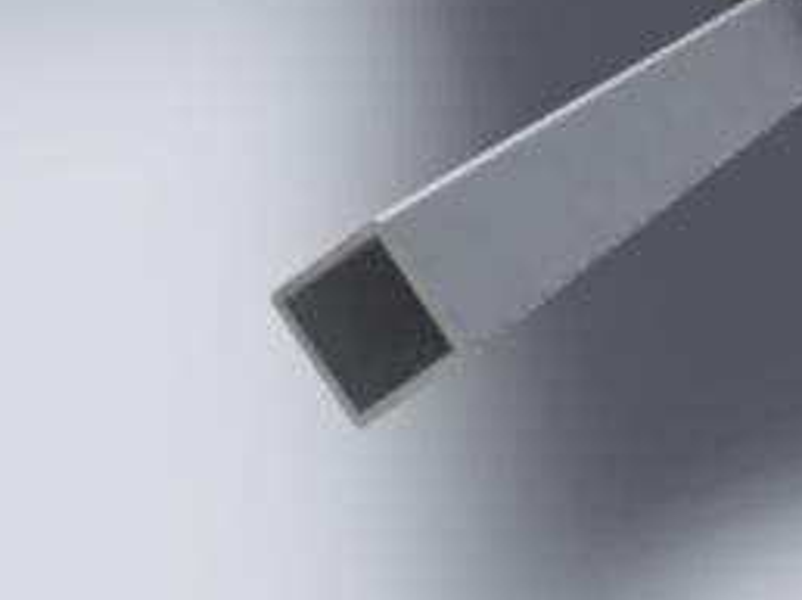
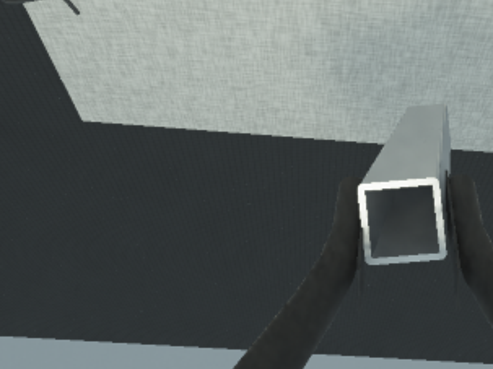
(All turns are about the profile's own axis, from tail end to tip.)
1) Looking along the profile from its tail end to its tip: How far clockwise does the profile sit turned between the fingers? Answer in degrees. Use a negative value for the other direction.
-4.9

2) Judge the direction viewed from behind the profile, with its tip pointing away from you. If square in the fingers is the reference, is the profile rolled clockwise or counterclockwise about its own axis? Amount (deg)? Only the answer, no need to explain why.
Counterclockwise, 4.9 deg

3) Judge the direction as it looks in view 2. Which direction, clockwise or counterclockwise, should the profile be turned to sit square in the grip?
Clockwise

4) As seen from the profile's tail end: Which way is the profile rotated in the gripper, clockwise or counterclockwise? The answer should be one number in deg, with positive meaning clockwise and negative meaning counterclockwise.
-4.9
